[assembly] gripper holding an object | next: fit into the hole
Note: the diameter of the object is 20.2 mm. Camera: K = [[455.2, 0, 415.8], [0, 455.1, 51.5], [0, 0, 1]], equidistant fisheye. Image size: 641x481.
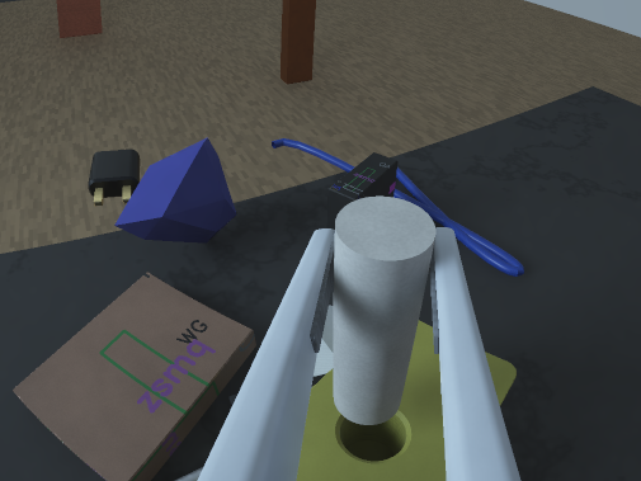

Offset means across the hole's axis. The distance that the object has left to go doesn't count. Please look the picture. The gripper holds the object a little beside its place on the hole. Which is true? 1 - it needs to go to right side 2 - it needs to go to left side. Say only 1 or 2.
1

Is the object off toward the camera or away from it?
away

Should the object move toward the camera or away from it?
toward
